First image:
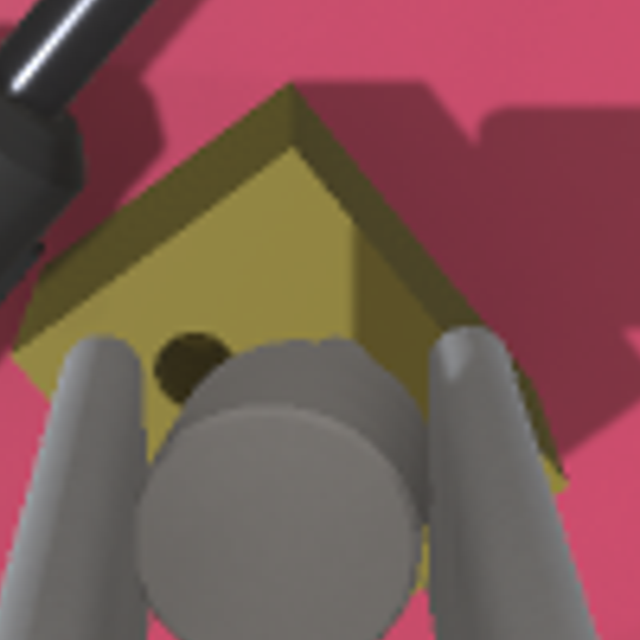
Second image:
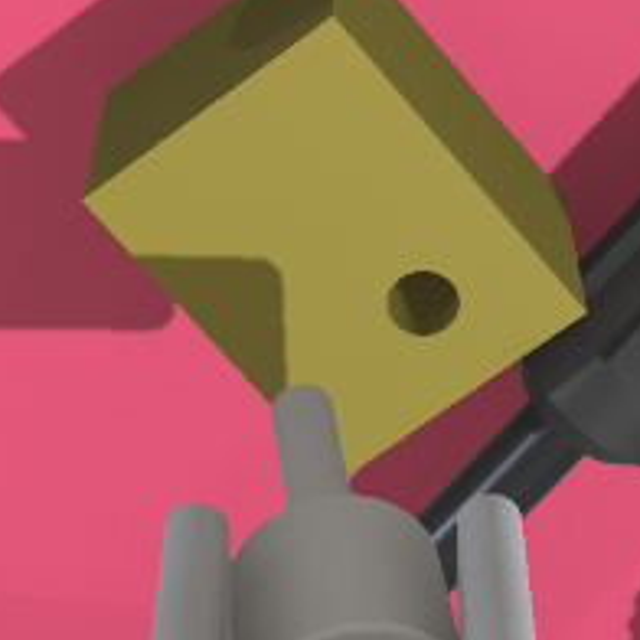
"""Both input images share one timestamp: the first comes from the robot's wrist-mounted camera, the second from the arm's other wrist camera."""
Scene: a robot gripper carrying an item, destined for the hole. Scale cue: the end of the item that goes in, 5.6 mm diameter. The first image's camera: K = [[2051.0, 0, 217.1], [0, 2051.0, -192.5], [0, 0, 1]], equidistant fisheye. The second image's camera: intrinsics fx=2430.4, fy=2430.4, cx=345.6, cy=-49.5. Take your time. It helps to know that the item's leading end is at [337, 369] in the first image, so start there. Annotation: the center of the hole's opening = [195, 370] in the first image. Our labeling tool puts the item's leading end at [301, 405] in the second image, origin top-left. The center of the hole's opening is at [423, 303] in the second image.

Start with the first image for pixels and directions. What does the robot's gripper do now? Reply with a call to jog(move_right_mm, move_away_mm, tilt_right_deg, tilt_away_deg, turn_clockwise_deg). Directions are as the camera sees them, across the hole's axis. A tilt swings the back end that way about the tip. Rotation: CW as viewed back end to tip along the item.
jog(-11.1, 4.3, 7, 5, 0)
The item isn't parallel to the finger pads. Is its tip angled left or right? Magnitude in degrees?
Right, 7.2°
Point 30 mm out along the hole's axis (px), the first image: [180, 524]
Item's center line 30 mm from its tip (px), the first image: [290, 497]
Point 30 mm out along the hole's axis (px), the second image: [434, 483]
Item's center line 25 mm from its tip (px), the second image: [336, 591]
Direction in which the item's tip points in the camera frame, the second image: [-0.13, -0.43, 0.90]
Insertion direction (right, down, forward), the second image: [0.00, -0.35, 0.94]
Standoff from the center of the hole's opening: 11 mm
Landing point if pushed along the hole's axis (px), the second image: [303, 344]
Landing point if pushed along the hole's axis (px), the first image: [333, 322]
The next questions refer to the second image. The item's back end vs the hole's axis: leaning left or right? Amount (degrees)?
Right, 7.3°
